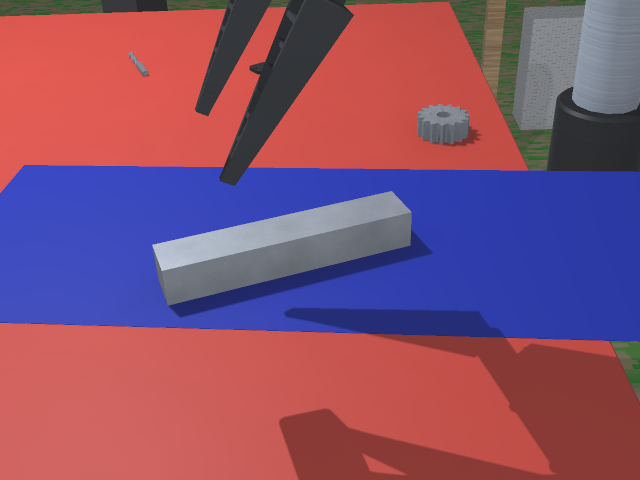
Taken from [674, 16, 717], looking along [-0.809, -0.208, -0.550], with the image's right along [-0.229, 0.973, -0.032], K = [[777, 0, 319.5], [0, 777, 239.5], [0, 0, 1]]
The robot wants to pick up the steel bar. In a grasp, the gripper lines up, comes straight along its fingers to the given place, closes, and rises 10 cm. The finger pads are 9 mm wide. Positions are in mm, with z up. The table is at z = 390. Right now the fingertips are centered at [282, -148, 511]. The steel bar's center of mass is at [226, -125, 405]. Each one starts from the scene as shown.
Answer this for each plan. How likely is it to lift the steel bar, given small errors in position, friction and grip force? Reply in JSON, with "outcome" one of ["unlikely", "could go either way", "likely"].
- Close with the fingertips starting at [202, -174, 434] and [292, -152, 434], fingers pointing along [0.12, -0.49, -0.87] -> {"outcome": "unlikely"}
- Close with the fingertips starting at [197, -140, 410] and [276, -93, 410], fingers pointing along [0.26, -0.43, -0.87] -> {"outcome": "likely"}
